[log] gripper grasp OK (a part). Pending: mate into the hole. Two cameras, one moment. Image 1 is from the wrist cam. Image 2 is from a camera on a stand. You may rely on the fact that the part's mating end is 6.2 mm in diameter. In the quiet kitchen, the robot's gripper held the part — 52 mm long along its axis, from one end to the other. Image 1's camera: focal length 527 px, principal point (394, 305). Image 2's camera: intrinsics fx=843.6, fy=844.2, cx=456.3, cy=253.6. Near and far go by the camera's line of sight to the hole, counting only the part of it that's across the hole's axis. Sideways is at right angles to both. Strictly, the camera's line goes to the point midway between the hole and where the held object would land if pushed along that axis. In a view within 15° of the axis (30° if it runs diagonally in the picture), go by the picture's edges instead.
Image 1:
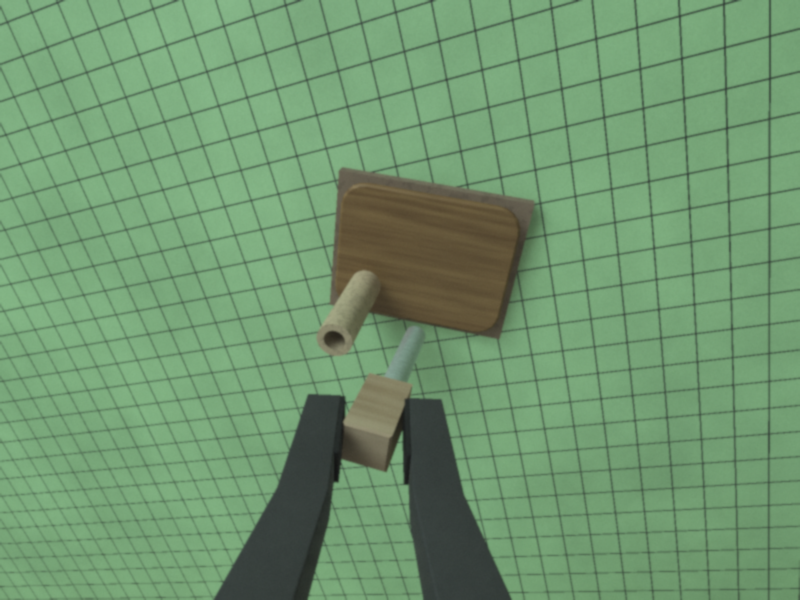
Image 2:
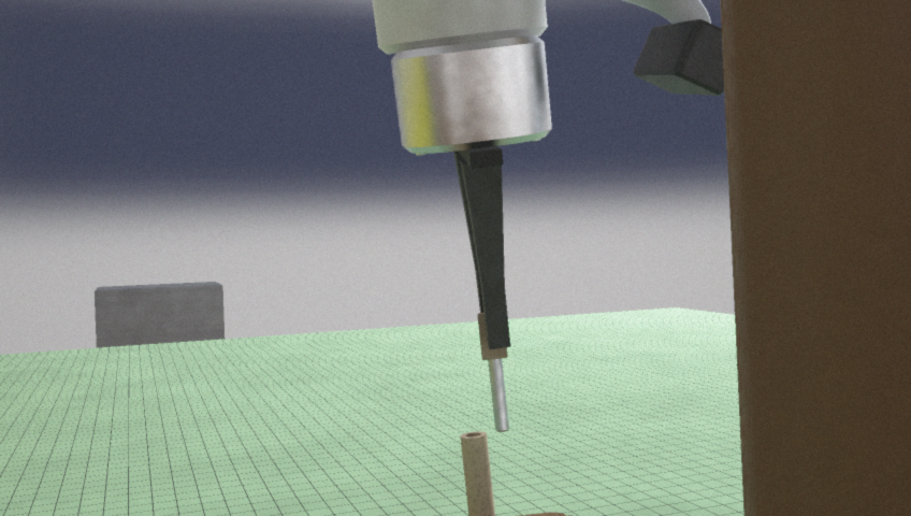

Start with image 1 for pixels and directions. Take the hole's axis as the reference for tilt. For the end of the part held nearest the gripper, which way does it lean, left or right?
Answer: left
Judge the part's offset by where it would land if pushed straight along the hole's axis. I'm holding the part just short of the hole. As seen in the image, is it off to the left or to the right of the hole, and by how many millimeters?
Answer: To the right, 23.0 mm
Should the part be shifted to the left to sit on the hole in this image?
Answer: Yes
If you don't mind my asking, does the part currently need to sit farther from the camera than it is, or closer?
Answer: farther
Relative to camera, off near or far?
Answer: Near
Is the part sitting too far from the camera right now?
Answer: No
